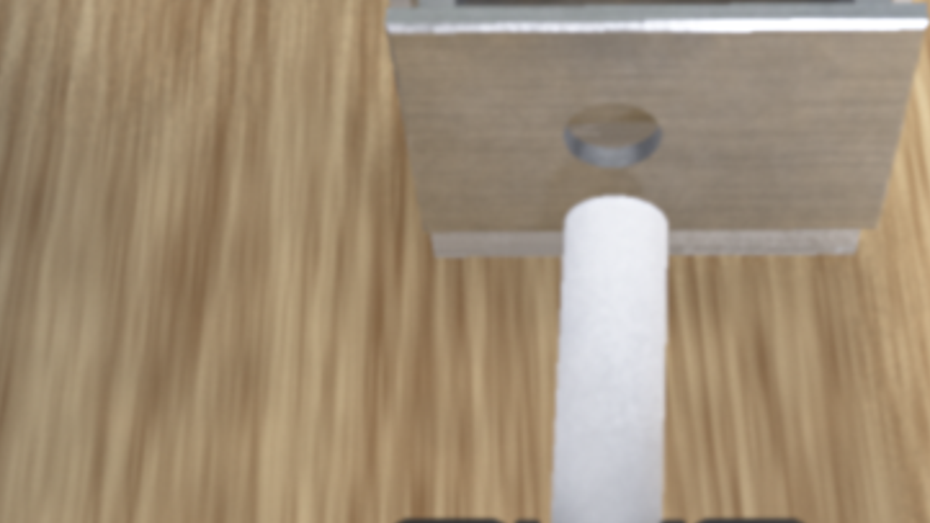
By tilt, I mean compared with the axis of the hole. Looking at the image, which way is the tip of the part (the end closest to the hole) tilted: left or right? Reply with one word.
right
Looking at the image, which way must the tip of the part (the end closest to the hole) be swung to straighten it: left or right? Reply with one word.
left
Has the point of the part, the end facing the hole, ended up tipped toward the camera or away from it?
Toward the camera
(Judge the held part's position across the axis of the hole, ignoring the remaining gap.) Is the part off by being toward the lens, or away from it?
Toward the lens, 3.8 mm.
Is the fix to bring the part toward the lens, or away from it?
Away from the lens, 3.8 mm.
